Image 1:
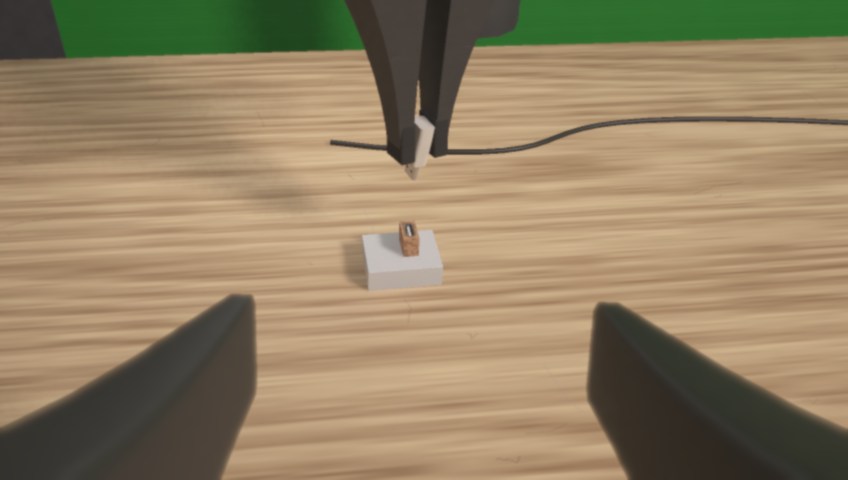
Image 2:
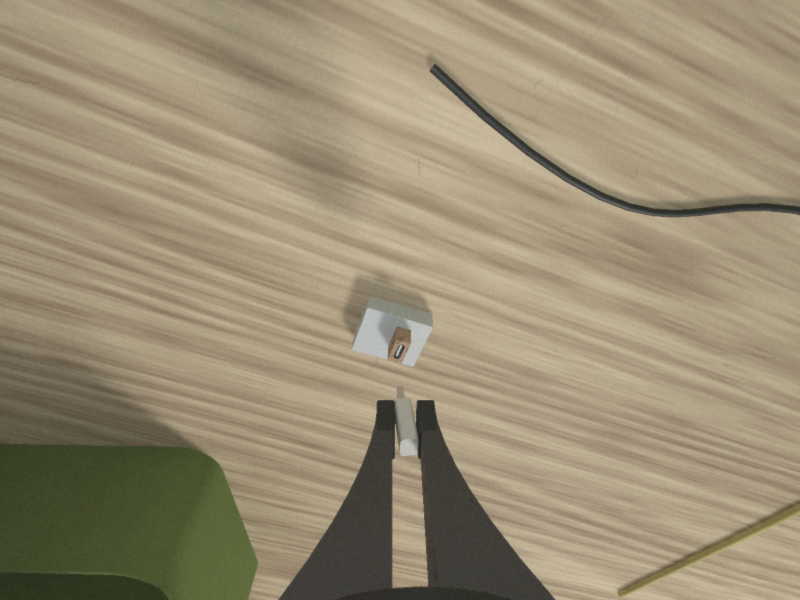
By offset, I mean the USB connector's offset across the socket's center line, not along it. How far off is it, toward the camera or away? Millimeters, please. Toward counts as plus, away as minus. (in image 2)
+2 mm

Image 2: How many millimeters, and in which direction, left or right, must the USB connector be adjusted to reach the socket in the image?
1 mm, left

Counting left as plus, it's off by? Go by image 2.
-1 mm

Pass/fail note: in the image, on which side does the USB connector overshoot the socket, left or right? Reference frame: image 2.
Right

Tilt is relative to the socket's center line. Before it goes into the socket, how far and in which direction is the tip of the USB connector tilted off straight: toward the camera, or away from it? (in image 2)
5° toward the camera

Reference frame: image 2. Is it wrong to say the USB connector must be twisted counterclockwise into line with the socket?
Yes

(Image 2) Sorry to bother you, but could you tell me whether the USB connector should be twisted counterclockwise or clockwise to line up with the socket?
Clockwise

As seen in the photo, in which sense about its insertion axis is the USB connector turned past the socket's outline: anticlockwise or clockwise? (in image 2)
anticlockwise

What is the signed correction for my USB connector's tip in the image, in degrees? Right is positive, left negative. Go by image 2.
9°
